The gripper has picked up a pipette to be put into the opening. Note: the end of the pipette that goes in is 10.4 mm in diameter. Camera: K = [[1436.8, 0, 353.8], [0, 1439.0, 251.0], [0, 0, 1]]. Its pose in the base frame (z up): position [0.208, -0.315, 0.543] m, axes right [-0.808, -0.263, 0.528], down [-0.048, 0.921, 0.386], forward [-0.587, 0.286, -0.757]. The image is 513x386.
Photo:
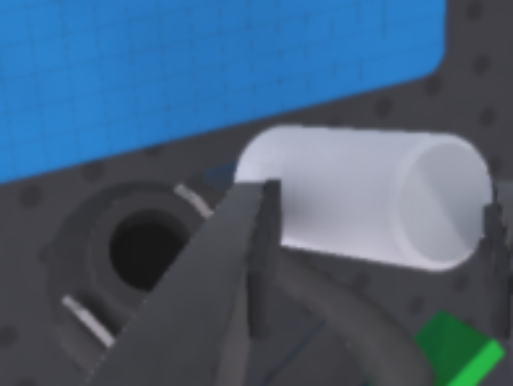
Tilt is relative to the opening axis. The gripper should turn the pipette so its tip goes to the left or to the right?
So the tip goes to the right.
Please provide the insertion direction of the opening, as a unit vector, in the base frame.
[-0.44, 0.43, -0.79]
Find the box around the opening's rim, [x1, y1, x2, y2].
[109, 208, 193, 291]
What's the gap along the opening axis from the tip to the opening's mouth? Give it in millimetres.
Can't tell exactly when looking along the axis: about 8 to 33 mm. A side view would help.
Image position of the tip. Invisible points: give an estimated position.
(208, 177)
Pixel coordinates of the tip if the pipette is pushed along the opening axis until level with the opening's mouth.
(197, 201)
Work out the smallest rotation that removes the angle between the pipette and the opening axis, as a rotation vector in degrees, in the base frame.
[10, 26, 8]
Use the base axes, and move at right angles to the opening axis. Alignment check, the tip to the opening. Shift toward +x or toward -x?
+x
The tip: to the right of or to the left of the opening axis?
right
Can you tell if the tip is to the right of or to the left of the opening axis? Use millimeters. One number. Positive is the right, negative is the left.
7.7
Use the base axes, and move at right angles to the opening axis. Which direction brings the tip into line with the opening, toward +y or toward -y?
+y
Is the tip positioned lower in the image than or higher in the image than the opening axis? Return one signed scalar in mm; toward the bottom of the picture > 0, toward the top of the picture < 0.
-8.6
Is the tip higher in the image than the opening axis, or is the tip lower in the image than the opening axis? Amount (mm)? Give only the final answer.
higher, 8.6 mm
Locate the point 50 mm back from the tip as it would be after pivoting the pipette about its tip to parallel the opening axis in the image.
(238, 110)
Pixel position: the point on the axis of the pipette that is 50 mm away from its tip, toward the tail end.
(411, 199)
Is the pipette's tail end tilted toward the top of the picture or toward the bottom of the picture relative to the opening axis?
down
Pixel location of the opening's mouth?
(151, 250)
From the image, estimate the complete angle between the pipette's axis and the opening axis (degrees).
29 deg
